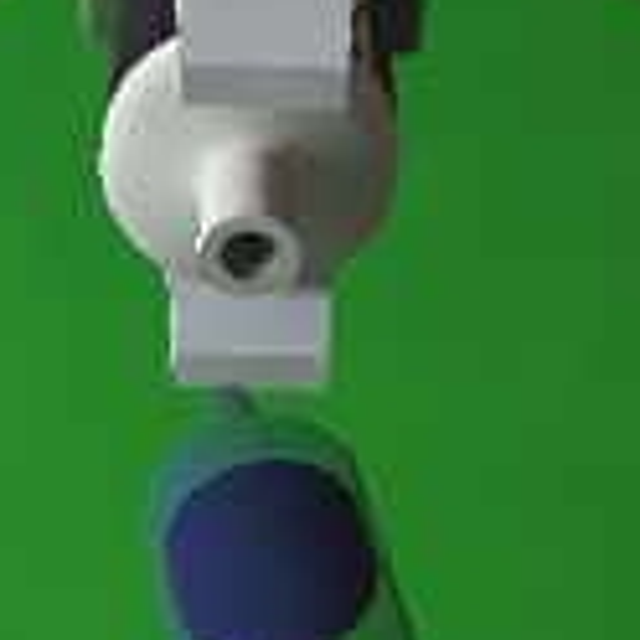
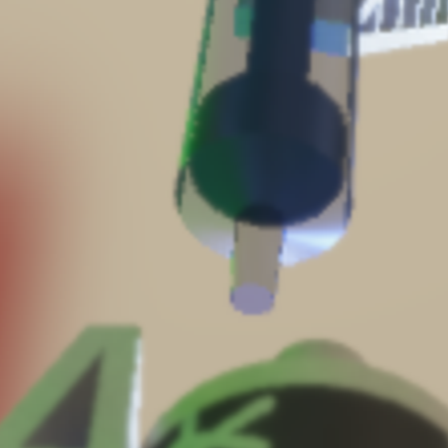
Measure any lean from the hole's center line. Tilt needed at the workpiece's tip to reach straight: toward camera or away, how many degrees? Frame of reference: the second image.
Toward, 10°
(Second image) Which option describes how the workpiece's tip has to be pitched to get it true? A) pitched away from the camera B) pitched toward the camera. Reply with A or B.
B
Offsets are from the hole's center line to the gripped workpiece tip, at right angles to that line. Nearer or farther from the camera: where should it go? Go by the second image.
nearer
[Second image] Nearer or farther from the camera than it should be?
farther
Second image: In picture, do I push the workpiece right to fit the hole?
Yes
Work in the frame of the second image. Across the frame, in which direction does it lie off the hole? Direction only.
left
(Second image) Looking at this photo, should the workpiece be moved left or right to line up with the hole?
It should be moved right.
